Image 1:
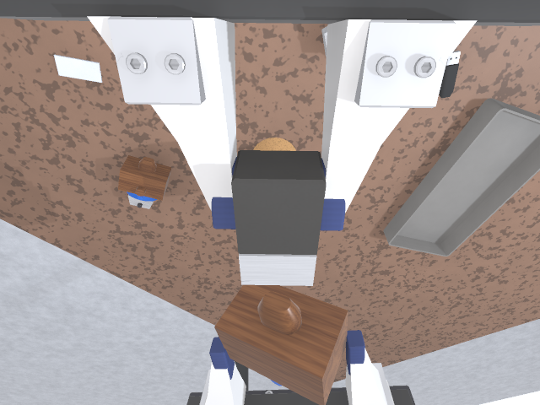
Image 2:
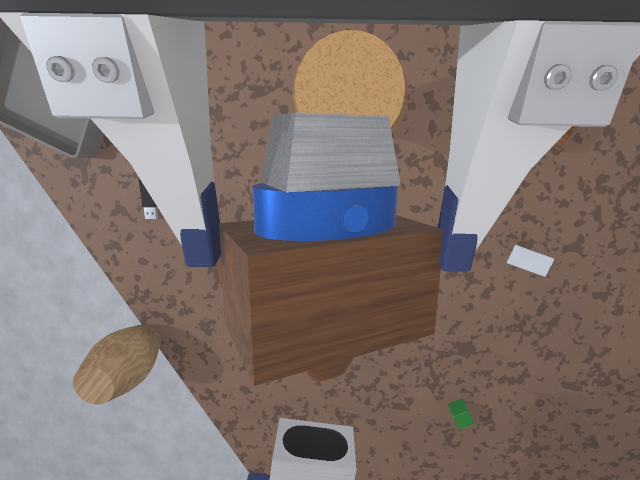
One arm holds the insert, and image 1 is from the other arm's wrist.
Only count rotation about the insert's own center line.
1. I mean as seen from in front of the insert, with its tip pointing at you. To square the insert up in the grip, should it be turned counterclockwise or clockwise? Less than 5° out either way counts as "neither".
counterclockwise
